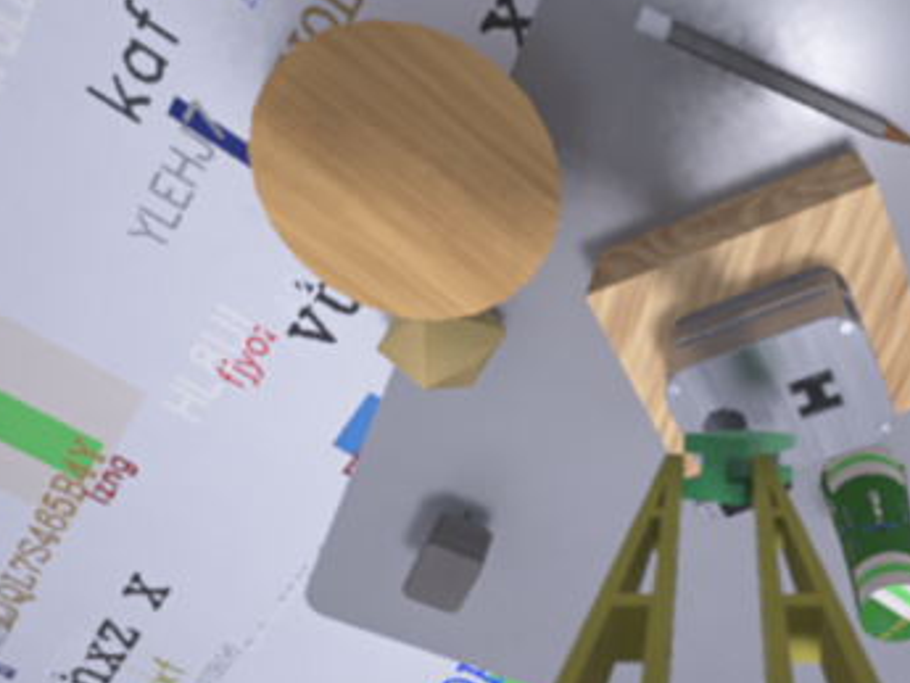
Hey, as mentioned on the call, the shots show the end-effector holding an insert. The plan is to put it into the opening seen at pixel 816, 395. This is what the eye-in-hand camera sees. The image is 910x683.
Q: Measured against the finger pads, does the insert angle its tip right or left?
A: Right
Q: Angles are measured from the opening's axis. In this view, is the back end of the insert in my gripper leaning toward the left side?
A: Yes
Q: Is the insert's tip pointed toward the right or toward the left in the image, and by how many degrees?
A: Toward the right, 7°
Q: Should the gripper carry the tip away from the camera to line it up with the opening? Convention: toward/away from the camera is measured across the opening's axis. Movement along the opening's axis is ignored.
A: No
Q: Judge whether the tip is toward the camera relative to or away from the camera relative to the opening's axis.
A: Away
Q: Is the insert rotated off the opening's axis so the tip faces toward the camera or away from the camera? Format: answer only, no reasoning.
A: Away
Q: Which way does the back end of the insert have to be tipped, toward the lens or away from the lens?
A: Away from the lens
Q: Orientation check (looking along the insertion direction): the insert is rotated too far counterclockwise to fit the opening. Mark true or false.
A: False
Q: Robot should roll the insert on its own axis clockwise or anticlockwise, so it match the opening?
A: anticlockwise
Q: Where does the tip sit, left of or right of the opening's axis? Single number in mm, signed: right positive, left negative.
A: -18.4
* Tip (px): (771, 455)
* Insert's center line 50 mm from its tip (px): (741, 462)
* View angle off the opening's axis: 32°
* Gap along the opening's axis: 24.5 mm
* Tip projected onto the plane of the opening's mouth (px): (766, 414)
